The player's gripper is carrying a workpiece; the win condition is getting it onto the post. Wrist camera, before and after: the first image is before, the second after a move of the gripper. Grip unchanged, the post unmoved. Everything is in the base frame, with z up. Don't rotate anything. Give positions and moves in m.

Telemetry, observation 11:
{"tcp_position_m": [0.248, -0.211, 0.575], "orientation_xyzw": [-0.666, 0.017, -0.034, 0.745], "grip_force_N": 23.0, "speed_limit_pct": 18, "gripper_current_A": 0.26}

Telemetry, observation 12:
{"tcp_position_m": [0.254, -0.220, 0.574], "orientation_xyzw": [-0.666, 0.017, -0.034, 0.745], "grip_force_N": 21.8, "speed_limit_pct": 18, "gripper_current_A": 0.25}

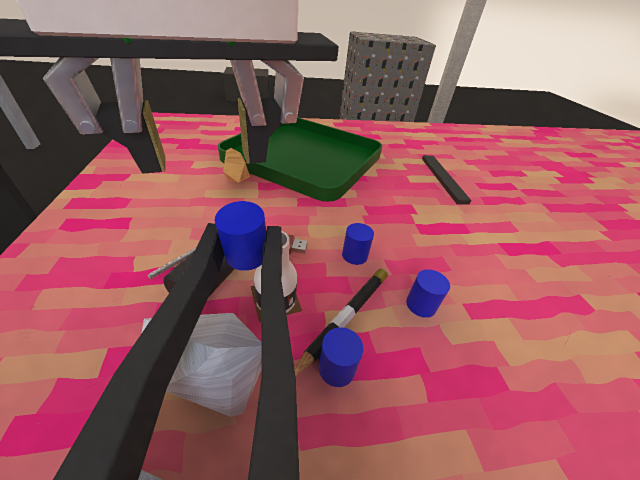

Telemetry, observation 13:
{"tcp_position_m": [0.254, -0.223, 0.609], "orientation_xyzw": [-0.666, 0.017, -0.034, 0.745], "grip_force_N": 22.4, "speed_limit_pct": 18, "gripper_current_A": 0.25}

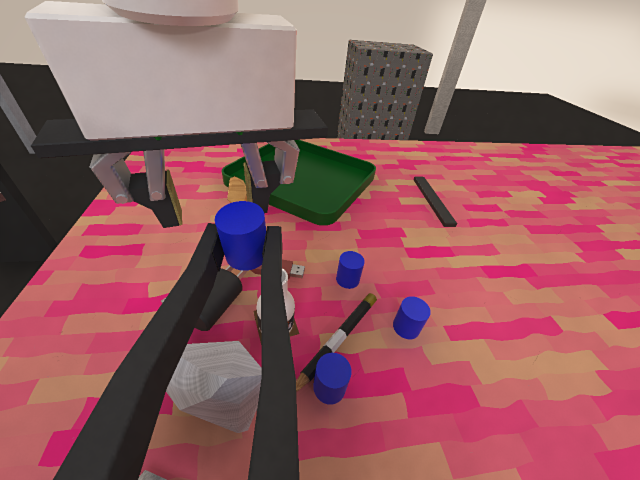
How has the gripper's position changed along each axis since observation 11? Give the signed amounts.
[0.006, -0.012, 0.034]
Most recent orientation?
[-0.666, 0.017, -0.034, 0.745]
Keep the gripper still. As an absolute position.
[0.254, -0.223, 0.609]
